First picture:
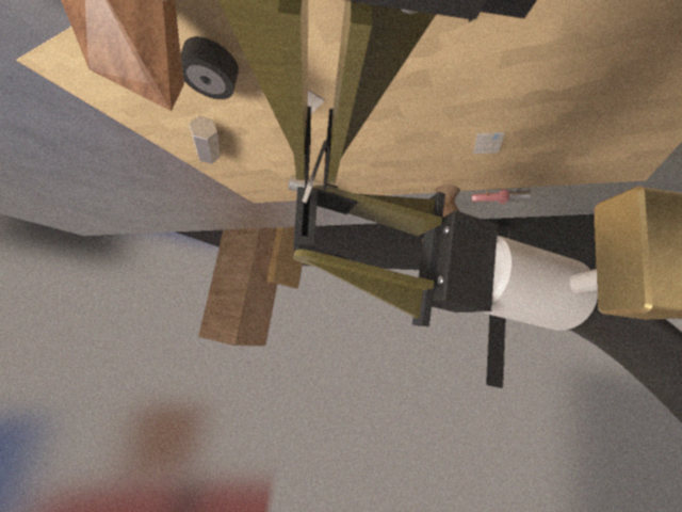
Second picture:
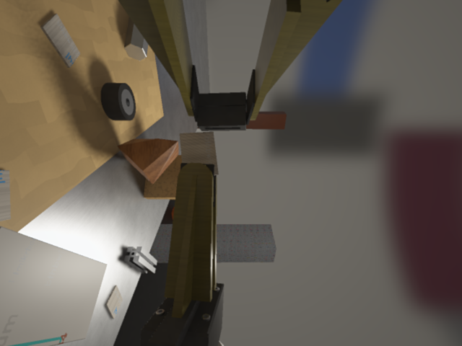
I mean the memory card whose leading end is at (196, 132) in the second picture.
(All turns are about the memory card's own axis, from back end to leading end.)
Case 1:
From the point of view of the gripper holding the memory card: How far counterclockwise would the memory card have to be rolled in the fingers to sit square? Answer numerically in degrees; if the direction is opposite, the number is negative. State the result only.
16.0
